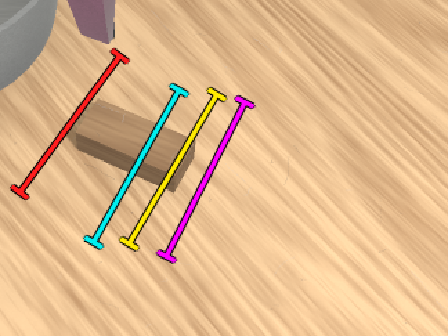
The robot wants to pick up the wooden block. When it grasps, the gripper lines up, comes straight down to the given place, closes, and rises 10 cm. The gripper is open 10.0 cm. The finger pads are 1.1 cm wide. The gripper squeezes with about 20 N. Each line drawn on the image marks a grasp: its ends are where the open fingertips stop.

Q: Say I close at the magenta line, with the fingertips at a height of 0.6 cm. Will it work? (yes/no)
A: no
